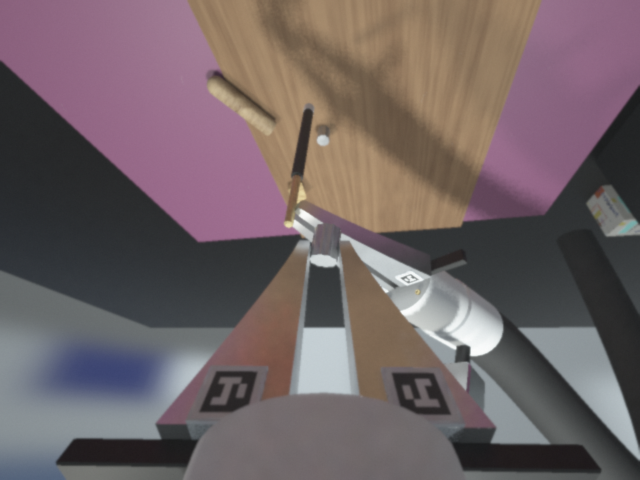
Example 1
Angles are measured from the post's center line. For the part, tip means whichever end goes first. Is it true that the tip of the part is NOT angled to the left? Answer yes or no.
yes
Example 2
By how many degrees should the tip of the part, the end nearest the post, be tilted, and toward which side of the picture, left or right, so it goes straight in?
4° to the left
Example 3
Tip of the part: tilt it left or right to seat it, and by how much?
Left by 4°
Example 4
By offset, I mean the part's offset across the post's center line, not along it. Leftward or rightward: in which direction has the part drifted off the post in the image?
Rightward
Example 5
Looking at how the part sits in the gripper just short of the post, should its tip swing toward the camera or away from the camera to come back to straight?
Its tip should swing 5° away from the camera.
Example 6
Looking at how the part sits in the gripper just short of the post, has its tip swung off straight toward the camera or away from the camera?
Its tip has swung 5° toward the camera.
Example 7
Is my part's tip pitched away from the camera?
No.
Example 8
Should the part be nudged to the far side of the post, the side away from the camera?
Yes
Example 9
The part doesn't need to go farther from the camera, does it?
Yes, it does.
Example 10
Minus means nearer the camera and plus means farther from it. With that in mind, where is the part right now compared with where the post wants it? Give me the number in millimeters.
-9.5 mm
